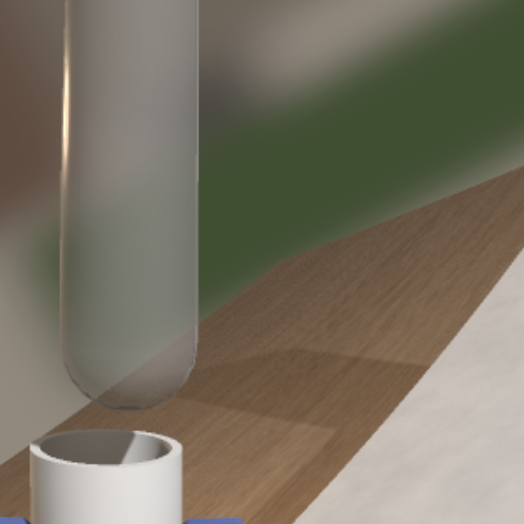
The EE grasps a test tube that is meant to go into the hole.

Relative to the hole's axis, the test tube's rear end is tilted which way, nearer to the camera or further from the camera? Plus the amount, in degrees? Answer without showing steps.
Nearer, 1°

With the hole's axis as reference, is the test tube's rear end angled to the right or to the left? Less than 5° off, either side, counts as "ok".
ok

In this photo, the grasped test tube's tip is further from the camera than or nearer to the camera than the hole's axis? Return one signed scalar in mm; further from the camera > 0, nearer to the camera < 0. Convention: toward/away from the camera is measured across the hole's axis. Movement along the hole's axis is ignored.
-6.9

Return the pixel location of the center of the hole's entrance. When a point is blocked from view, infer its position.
[105, 446]

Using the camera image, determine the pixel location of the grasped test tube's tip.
[128, 408]

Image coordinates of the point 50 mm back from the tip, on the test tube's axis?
[131, 25]

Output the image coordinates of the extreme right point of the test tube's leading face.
[142, 408]

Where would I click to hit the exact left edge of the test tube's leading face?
[115, 408]

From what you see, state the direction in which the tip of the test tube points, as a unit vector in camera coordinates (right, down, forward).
[-0.01, 0.99, -0.12]
